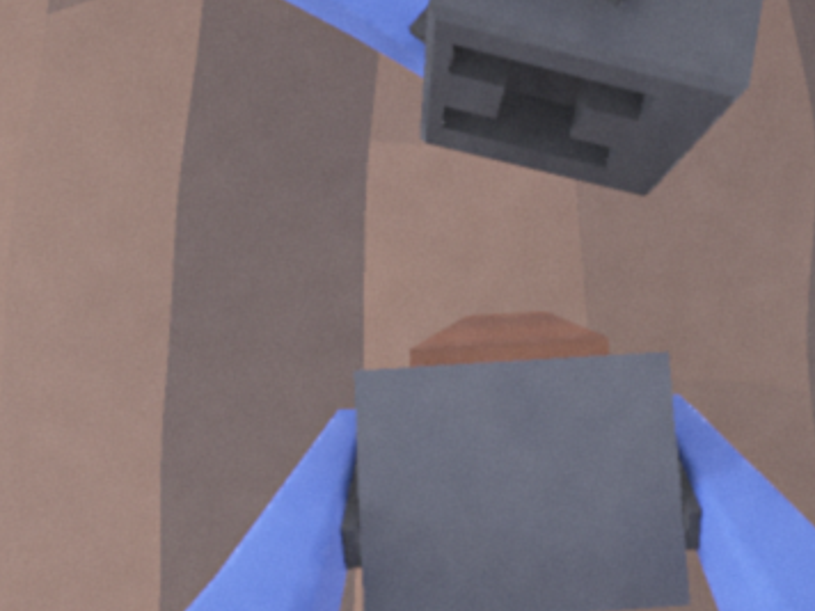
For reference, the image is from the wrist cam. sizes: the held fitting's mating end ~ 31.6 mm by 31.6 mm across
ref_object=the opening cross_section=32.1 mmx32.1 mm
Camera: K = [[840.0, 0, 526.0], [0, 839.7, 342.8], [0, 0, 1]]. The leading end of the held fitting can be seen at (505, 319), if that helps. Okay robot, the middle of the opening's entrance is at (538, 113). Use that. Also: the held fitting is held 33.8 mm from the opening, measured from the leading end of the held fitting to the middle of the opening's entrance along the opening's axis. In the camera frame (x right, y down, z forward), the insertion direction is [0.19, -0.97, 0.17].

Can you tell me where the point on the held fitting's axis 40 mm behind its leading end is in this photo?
(519, 548)

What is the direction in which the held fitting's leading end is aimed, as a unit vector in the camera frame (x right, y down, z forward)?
[-0.06, -0.99, 0.12]

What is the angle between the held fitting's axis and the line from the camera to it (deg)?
81 degrees

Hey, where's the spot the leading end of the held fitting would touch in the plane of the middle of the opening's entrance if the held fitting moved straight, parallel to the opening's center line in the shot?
(541, 143)

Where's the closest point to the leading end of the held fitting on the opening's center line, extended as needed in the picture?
(500, 303)

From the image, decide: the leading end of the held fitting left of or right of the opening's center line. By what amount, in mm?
Right, 1.5 mm

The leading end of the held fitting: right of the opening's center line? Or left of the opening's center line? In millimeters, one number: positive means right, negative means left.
1.5

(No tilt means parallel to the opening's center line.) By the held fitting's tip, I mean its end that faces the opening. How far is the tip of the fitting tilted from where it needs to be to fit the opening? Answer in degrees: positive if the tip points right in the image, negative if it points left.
-15°

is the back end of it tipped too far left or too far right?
right

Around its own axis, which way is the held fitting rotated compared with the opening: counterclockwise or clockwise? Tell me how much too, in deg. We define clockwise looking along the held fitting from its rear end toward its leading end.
Counterclockwise, 6 degrees

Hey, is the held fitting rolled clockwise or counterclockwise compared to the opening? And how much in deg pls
Counterclockwise, 6 degrees

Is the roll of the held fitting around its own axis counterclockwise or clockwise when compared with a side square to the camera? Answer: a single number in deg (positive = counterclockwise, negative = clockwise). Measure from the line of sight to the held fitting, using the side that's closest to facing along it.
-1

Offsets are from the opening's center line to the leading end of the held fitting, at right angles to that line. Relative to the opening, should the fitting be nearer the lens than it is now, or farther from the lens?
Nearer

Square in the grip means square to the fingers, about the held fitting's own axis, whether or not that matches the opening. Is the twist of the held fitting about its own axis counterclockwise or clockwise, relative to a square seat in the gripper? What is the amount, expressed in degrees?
Counterclockwise, 1 degree
